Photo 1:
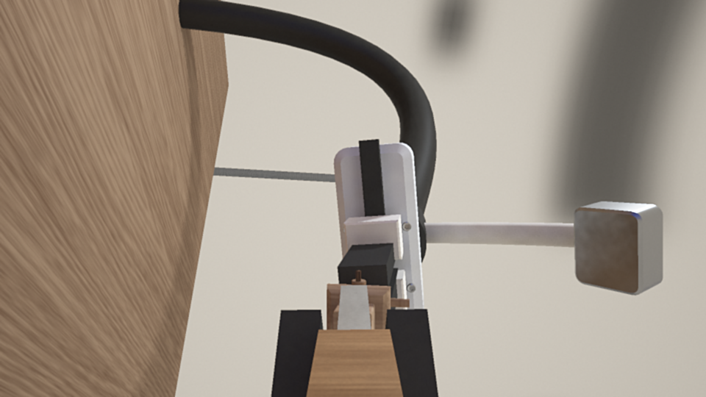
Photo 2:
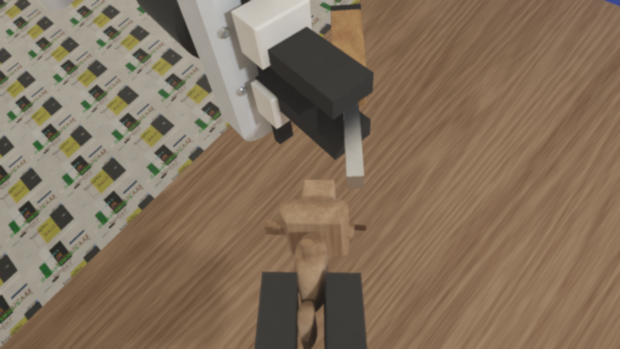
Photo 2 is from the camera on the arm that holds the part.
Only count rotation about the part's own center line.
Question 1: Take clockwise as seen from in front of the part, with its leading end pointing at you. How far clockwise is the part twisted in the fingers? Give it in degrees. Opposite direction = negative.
5
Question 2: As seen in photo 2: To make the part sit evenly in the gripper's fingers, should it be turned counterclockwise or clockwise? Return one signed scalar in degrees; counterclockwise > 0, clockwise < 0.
-5
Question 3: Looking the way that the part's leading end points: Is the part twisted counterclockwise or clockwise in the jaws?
Counterclockwise
